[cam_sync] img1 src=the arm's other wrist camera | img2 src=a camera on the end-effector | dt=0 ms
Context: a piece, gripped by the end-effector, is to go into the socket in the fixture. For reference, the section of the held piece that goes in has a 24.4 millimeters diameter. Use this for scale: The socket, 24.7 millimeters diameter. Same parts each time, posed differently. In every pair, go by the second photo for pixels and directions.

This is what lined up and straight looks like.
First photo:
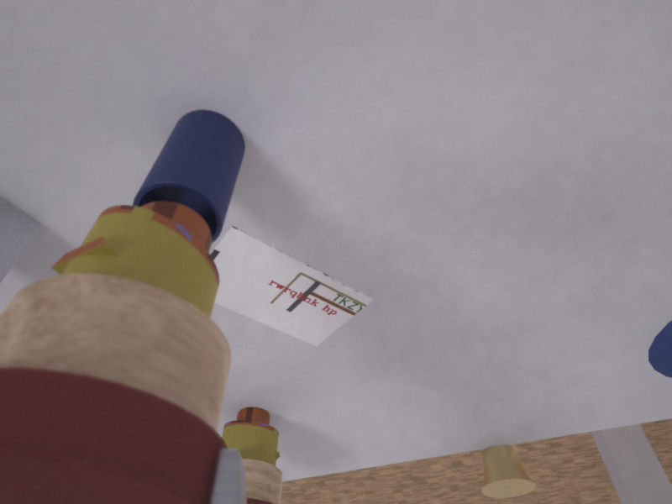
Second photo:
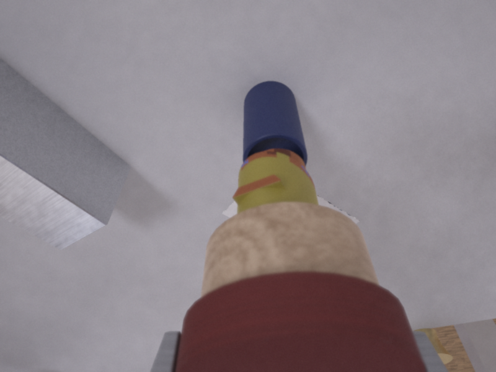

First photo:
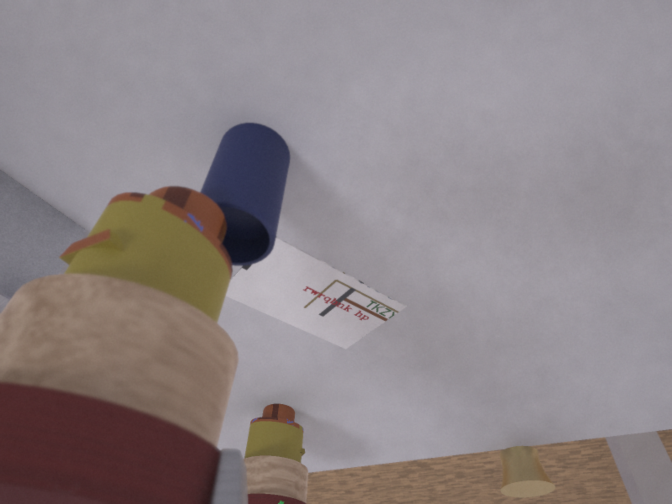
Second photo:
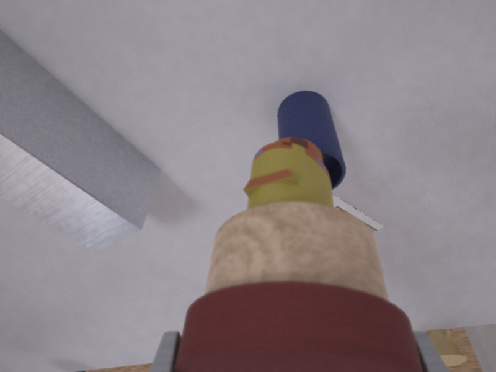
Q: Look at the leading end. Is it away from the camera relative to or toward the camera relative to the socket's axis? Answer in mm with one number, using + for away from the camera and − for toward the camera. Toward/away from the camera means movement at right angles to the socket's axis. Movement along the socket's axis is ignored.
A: -14
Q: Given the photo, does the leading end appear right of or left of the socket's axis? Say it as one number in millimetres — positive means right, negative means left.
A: -8
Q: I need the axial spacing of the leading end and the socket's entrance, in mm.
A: 4

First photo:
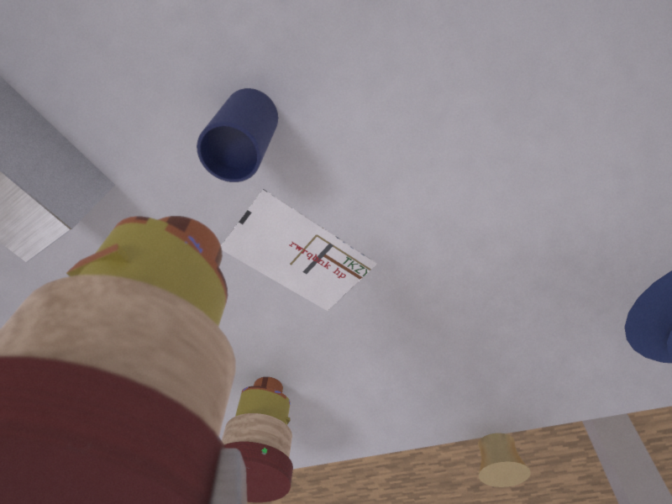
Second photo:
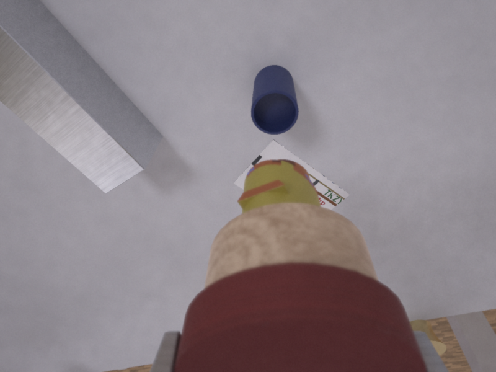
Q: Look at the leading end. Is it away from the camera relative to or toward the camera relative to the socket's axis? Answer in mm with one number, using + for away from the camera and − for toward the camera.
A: 3
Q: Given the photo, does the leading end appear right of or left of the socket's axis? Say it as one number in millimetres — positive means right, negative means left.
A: 2
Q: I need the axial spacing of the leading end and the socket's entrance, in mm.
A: 65

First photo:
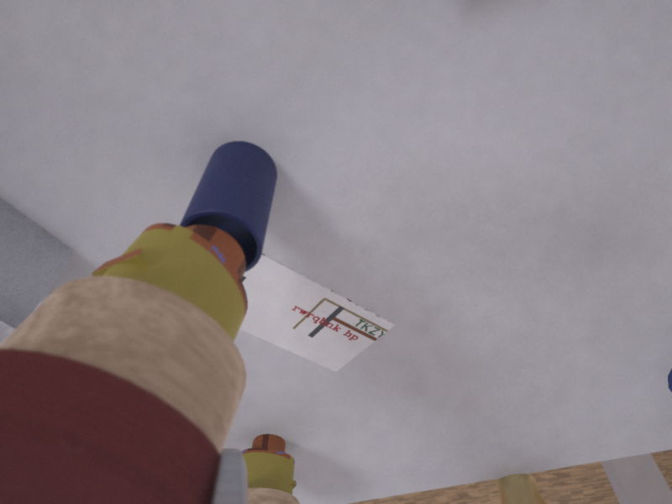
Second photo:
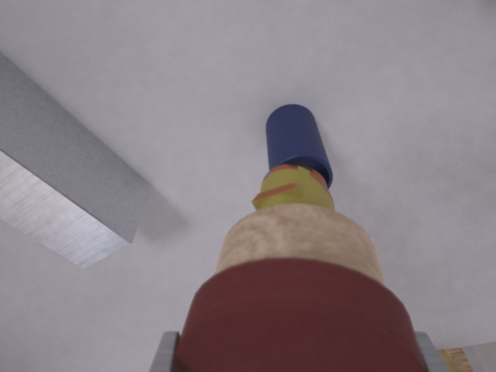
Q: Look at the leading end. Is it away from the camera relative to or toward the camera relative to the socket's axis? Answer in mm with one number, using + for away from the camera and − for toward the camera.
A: -1
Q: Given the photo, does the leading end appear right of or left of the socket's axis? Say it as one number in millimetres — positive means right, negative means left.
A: -2
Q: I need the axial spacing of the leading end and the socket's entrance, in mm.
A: 5
